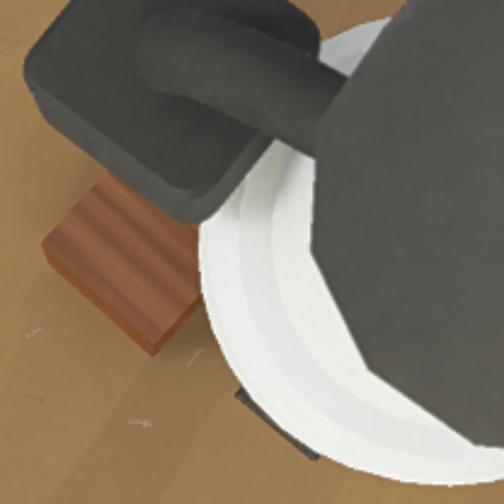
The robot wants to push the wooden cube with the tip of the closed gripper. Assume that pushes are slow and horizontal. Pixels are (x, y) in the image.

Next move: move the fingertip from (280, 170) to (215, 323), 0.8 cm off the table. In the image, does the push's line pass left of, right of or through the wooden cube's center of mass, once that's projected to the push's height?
Right of it

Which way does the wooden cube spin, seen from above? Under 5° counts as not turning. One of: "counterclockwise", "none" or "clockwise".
clockwise
